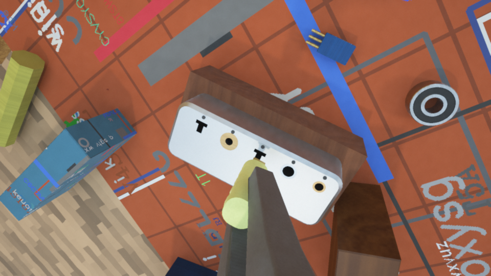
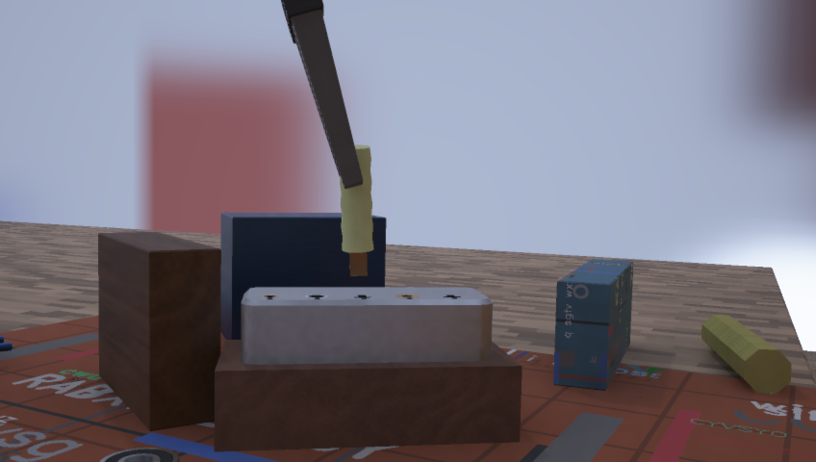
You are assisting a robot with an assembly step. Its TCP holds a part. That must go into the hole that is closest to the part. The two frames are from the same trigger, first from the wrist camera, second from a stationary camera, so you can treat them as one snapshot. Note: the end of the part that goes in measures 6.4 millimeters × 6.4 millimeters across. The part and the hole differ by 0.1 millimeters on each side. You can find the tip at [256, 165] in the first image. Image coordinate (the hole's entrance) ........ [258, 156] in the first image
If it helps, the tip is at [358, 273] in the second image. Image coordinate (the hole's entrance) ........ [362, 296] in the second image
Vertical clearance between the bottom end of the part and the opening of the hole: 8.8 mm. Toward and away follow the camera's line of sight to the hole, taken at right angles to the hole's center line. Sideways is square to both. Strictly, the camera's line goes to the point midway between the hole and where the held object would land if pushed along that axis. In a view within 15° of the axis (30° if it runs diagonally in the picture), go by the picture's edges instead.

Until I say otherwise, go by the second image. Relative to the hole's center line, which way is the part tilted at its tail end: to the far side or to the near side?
Near side
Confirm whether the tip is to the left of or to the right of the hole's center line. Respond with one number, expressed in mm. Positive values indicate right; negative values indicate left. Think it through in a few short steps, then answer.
Tip at [358, 273], hole at [362, 296]
Gap along the axis ≈ 8.8 mm
Pushed straight in, it lands at [358, 296]
Its miss has a component of 4.2 px left
Scale that way ≈ 2.61 px/mm
Offset = 4.2 / 2.61 = 1.6 mm
Answer: -1.6
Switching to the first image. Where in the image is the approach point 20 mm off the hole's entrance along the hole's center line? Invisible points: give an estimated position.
[247, 174]
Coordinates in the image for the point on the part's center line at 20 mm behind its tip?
[251, 180]
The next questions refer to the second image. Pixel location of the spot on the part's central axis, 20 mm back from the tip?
[356, 222]
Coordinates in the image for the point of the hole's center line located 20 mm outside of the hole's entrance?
[363, 244]
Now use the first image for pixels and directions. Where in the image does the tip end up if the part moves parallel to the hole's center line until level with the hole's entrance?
[261, 157]
